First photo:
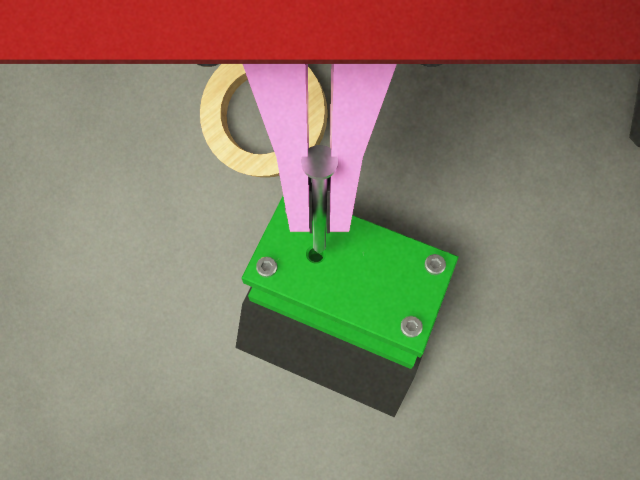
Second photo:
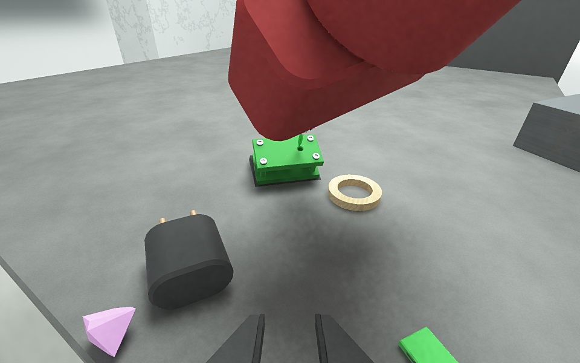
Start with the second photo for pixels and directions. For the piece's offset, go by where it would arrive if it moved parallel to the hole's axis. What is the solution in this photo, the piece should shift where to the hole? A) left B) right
B
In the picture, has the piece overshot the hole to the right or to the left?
It has overshot to the left.
